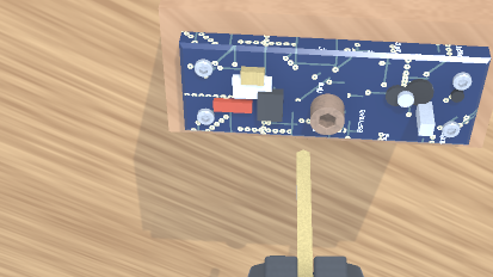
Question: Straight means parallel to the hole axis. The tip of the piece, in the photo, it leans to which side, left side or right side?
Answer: left
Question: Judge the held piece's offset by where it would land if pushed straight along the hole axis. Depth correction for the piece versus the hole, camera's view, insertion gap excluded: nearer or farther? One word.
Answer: nearer
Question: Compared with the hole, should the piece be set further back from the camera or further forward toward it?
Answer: Further forward
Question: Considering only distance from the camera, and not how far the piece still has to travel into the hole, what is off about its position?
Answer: It is too far from the camera
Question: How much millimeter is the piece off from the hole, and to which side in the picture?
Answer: 5.3 mm to the left
